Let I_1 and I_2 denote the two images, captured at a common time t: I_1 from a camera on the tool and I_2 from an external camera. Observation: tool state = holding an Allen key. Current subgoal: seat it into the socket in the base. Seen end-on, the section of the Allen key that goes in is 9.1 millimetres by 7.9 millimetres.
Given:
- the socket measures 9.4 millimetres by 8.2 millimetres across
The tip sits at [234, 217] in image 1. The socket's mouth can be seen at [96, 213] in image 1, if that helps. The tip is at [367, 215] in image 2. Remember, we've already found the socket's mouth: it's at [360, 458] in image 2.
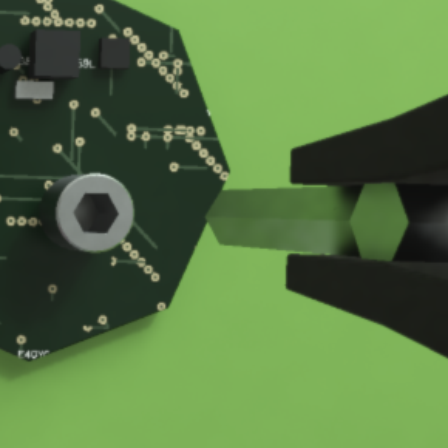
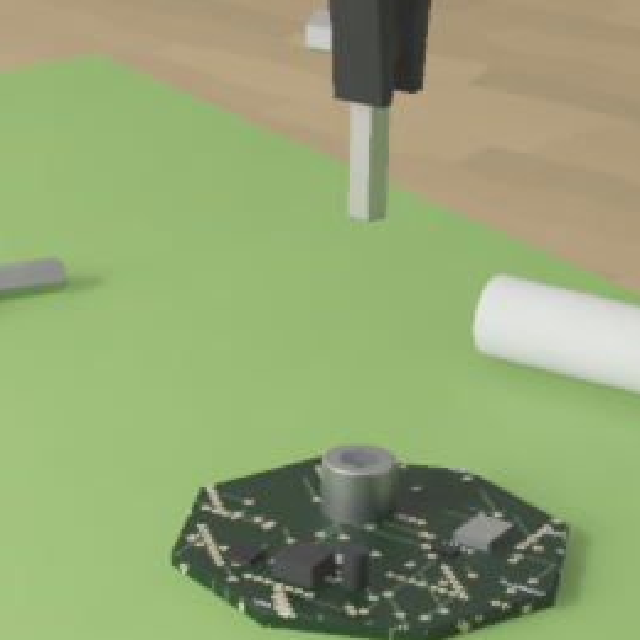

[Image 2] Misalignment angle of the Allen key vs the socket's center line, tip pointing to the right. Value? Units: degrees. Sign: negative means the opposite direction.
0.1
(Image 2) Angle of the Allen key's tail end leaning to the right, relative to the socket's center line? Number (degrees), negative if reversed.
-0.1
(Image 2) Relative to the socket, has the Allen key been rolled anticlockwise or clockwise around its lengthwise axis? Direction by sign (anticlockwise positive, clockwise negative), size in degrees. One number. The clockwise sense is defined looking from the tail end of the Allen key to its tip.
0.0
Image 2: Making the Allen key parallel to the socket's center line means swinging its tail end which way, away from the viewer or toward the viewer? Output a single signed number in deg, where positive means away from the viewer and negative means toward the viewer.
0.1
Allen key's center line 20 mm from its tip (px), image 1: [318, 220]
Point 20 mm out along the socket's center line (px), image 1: [136, 214]
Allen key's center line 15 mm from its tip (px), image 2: [369, 146]
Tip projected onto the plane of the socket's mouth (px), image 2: [360, 458]
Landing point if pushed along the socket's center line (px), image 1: [96, 213]
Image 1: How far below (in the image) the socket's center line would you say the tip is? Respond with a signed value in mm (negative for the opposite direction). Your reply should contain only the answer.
0
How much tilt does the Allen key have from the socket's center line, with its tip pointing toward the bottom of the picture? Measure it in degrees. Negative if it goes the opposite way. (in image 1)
0.1
